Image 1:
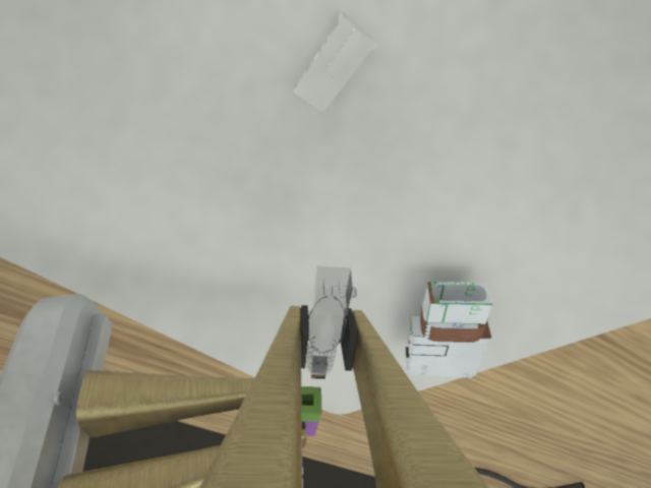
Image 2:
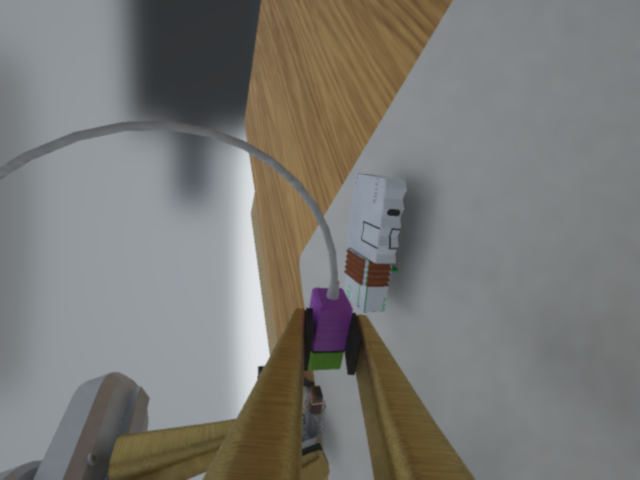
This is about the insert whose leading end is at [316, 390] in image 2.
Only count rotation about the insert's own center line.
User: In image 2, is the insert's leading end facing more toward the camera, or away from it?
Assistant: Toward
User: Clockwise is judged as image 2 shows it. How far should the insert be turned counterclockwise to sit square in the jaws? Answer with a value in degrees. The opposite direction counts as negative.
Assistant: 0
